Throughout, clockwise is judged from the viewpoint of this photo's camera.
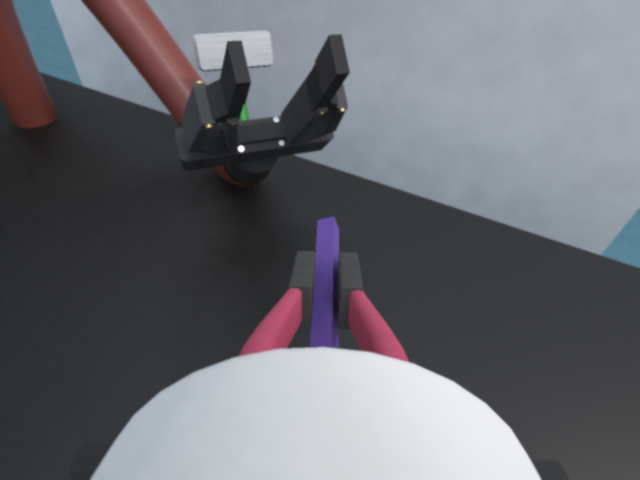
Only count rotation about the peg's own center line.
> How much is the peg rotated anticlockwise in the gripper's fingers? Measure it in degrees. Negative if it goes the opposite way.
19
